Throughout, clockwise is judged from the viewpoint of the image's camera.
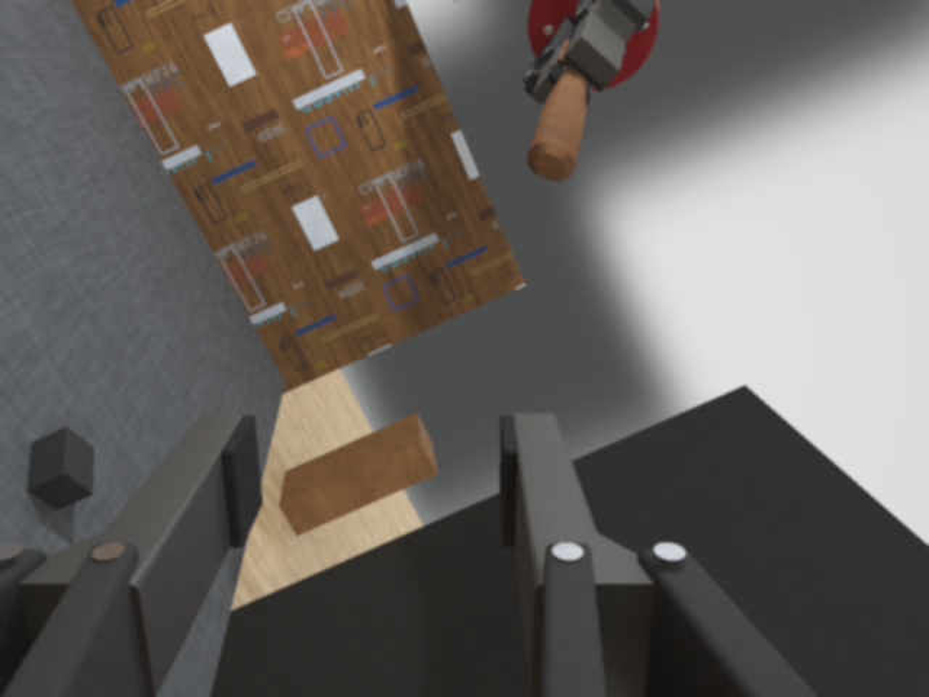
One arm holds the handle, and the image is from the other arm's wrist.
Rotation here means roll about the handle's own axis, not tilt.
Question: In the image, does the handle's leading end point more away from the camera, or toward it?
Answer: Toward
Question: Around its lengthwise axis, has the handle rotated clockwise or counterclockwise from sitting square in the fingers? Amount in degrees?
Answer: Counterclockwise, 20 deg
